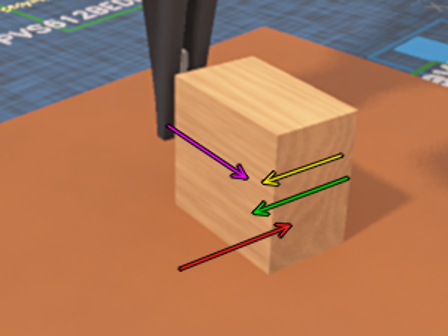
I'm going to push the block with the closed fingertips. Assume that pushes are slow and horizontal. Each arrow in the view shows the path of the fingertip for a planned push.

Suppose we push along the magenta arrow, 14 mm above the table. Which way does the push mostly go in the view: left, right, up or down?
right

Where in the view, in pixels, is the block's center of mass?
(260, 160)

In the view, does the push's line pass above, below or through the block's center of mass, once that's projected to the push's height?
Through it

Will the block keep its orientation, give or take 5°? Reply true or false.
true
